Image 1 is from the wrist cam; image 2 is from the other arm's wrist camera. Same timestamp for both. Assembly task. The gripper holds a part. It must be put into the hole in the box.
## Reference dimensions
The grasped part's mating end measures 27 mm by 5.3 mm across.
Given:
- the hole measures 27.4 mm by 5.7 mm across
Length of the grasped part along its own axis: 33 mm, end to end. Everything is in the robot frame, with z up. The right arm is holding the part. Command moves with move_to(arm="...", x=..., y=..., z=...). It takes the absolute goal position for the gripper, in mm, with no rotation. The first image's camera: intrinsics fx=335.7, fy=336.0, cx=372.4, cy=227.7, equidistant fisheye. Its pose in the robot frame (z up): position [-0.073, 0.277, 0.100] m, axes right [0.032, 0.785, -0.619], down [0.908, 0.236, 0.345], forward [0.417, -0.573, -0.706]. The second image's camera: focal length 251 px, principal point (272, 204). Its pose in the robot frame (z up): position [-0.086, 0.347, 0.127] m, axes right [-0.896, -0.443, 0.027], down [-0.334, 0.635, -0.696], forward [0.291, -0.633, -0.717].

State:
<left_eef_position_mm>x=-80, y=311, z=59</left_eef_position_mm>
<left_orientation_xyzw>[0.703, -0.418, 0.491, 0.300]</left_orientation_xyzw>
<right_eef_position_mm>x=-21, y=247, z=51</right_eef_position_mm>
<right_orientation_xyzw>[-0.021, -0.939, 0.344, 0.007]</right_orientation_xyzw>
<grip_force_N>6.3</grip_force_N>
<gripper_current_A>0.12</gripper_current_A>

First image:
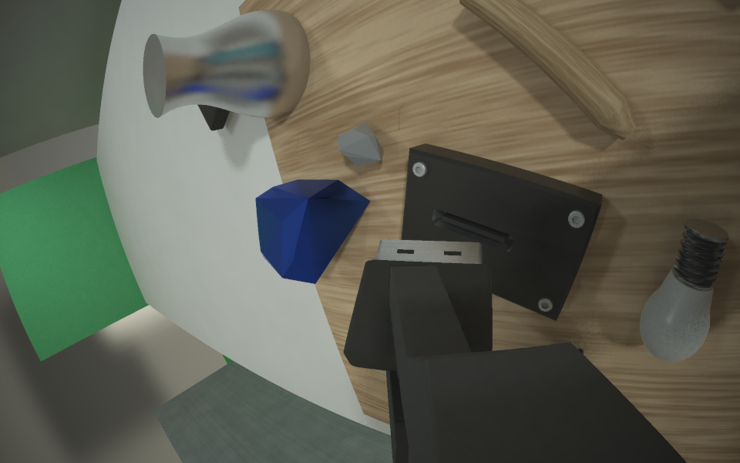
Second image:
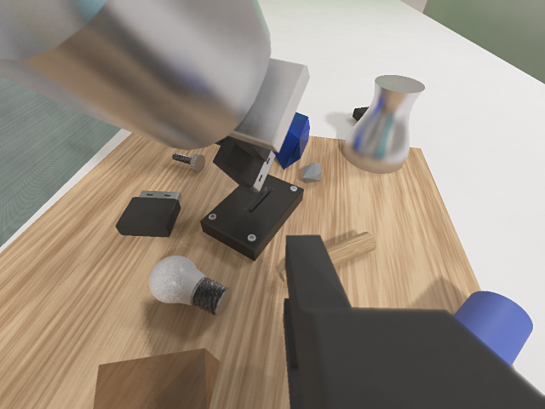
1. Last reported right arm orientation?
[-0.021, -0.939, 0.344, 0.007]
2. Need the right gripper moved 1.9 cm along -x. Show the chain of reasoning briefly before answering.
Now at x=-21, y=247, z=51
Move by x=-19, y=0, z=0
x: -21 - 19 = -40
y: 247 + 0 = 247
z: 51 + 0 = 51
Answer: move_to(arm="right", x=-40, y=247, z=51)
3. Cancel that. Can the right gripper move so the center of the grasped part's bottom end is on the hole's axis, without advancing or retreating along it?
move_to(arm="right", x=-20, y=251, z=51)
